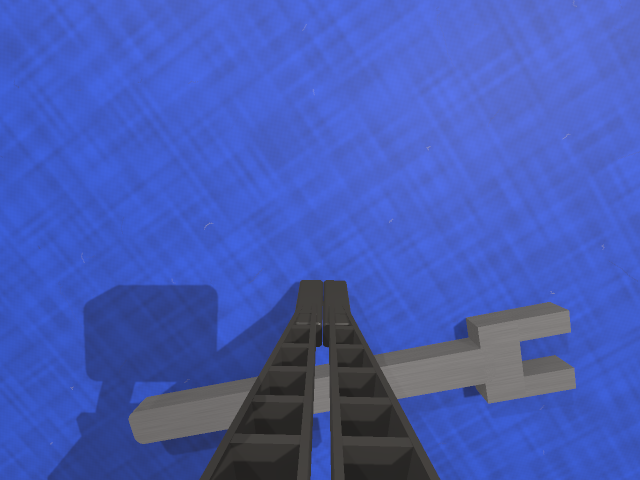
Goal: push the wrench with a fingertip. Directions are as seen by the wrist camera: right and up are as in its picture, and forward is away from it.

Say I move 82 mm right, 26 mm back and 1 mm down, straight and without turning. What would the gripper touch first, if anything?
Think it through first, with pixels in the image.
Path of the gripper's tip: (323, 289) to (544, 305)
Height above the table: 5 mm to 29 mm
Nothing is in the way.
Answer: Nothing
